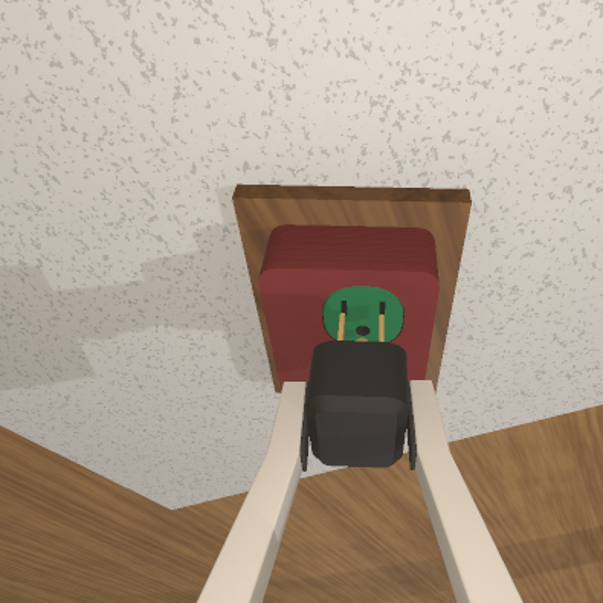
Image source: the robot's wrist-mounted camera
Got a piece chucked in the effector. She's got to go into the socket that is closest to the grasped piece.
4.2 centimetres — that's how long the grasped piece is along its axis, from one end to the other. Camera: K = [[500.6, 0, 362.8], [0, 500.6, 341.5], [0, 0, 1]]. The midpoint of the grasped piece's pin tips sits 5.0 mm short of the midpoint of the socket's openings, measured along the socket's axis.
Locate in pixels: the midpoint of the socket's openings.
(363, 319)

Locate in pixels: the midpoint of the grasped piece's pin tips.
(362, 330)

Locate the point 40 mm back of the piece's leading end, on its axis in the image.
(356, 434)

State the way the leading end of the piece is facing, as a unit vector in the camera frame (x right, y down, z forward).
[0.04, -0.75, 0.66]

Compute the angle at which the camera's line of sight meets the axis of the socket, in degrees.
46°

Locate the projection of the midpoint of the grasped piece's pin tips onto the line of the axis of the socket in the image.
(362, 329)

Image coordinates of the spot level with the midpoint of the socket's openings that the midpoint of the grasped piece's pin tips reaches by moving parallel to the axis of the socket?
(362, 319)

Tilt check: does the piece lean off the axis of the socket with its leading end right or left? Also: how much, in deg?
0°

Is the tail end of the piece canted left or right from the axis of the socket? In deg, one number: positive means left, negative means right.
0

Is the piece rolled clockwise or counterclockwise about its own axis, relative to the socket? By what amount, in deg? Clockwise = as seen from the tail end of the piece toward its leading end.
0°

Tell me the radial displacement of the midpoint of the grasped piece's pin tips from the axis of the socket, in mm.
0.2 mm
